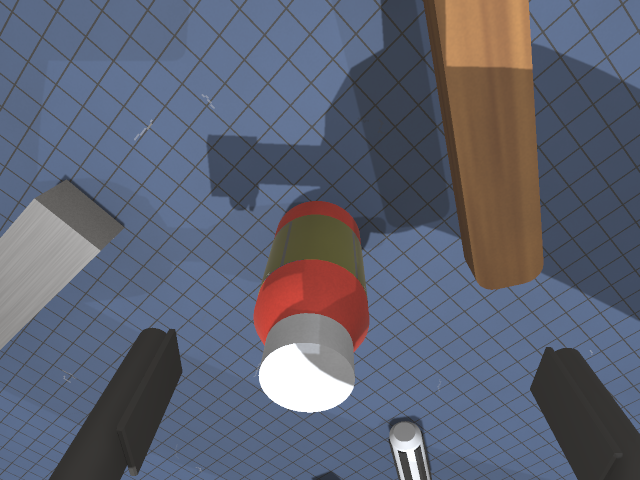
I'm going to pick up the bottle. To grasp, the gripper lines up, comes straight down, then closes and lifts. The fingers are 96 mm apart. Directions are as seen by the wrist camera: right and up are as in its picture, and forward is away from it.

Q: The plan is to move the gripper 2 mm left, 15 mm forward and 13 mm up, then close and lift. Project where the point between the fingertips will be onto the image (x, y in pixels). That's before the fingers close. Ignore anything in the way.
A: (345, 302)

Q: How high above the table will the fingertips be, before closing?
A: 71 mm

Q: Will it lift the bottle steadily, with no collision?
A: No

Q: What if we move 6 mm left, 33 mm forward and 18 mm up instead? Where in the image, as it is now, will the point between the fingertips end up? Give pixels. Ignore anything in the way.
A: (332, 281)

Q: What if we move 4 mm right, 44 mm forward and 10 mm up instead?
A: (356, 297)

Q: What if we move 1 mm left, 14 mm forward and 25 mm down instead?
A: (349, 428)

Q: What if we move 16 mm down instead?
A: (357, 418)

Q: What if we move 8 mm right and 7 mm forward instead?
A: (381, 352)

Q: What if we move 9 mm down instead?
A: (357, 390)

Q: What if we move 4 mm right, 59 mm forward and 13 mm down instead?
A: (354, 349)
